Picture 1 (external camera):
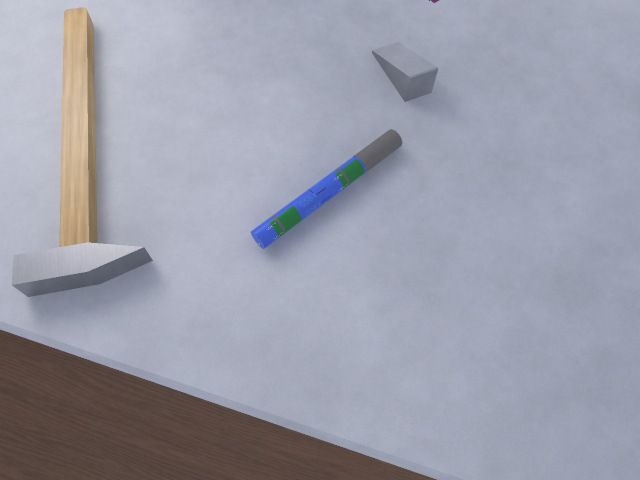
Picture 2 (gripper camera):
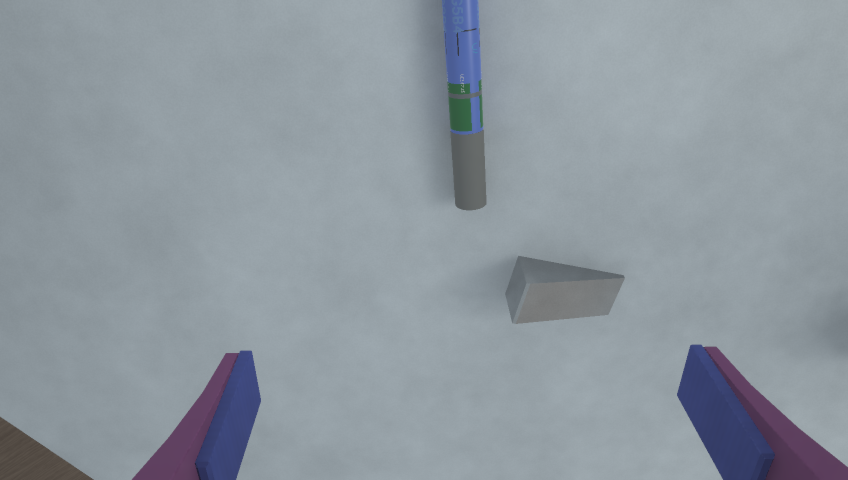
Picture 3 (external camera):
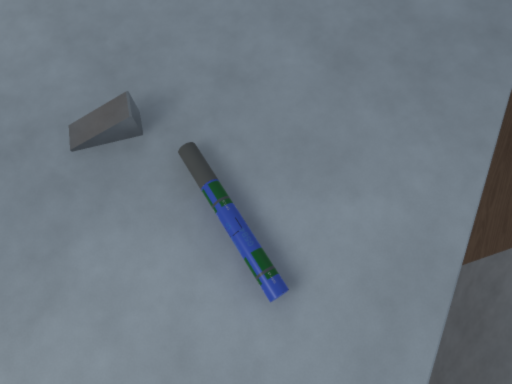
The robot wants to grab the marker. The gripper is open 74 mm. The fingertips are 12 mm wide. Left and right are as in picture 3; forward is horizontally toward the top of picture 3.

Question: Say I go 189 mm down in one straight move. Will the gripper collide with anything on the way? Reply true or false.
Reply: false
